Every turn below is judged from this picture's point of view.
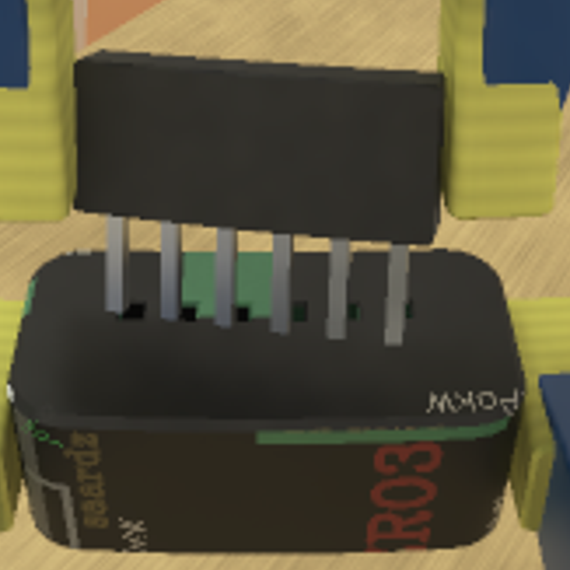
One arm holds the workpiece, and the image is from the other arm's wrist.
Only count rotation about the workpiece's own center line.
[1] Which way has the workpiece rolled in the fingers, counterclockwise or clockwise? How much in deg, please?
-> 13.8° clockwise
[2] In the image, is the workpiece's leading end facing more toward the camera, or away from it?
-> Away
